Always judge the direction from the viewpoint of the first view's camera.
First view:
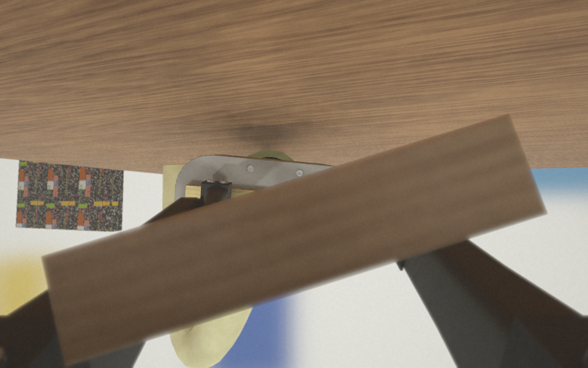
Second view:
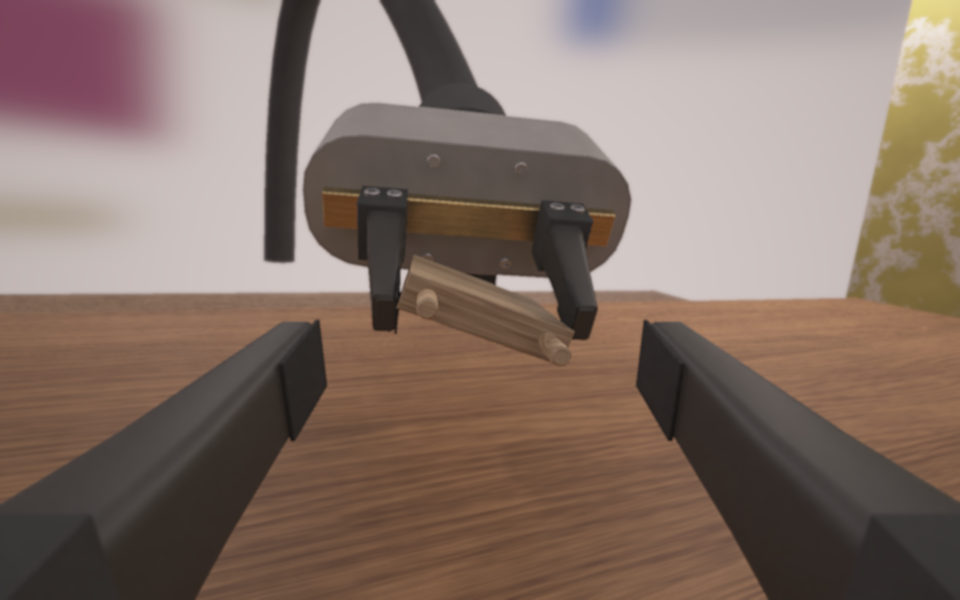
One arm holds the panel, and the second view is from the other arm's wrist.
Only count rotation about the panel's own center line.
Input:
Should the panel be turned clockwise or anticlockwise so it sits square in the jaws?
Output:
clockwise

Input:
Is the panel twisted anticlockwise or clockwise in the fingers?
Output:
anticlockwise
